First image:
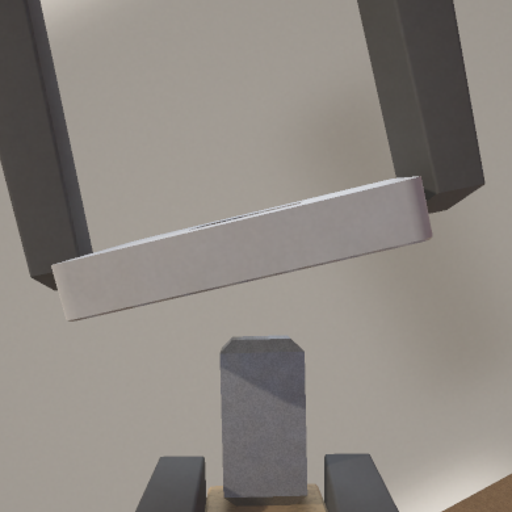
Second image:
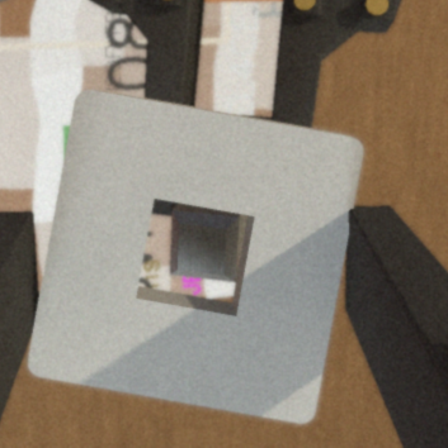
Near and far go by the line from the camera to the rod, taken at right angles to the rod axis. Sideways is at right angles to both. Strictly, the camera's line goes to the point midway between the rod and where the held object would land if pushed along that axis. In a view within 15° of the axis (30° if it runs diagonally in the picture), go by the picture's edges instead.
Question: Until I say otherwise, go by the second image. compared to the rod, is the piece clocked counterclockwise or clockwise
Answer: clockwise
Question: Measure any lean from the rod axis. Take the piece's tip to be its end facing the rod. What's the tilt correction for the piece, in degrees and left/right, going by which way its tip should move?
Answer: 9° right
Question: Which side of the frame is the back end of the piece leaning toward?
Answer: Right
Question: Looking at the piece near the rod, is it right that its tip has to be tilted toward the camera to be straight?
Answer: Yes
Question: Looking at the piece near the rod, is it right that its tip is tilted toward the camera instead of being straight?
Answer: No
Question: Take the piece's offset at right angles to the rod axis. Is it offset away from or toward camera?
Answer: Toward
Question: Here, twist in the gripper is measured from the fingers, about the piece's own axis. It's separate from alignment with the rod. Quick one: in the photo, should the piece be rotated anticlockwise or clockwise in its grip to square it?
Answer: It should be rotated anticlockwise in its grip.
